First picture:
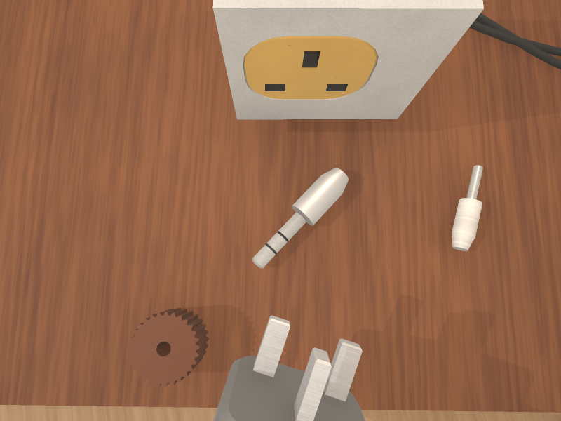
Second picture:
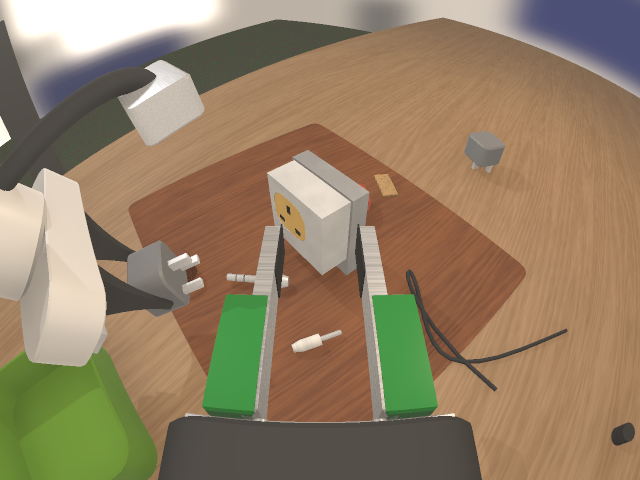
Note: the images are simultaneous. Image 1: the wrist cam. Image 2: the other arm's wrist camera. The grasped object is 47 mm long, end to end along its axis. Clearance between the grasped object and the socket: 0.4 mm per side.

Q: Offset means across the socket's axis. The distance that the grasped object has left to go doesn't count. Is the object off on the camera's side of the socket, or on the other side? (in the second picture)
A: the camera's side

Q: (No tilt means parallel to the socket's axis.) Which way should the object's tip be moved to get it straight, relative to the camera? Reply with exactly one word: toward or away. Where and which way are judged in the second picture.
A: away

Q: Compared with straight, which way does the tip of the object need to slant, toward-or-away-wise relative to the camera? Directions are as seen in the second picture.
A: Away from the camera

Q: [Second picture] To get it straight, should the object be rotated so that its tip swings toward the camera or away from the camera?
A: Away from the camera

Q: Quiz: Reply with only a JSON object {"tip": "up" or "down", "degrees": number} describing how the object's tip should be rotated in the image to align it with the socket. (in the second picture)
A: {"tip": "up", "degrees": 6}

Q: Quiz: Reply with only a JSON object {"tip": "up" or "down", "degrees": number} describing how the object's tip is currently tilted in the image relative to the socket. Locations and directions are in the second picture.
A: {"tip": "down", "degrees": 6}

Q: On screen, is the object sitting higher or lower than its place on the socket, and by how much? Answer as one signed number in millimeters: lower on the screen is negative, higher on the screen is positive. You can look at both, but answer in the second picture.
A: +5 mm

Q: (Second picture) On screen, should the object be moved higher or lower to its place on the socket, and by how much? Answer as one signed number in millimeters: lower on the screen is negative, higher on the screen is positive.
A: -5 mm

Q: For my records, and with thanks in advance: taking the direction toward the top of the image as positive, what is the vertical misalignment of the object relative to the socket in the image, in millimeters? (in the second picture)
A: +5 mm
